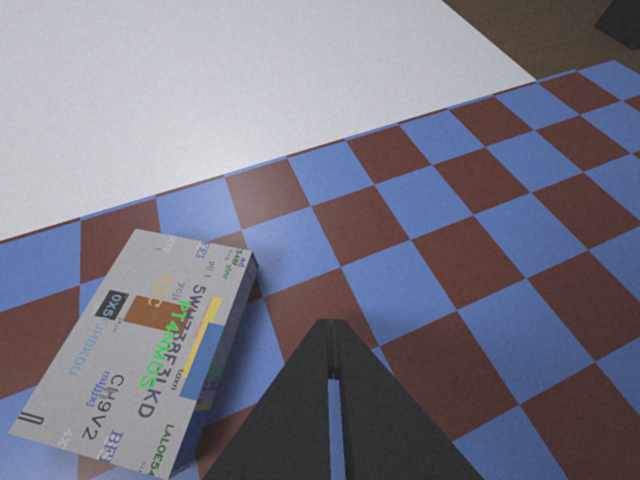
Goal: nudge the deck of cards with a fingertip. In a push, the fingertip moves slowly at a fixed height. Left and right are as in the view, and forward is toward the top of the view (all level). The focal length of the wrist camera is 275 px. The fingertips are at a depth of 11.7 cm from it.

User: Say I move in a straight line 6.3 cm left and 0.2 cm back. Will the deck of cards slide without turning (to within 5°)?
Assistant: Yes

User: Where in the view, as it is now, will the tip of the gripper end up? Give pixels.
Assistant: (182, 328)
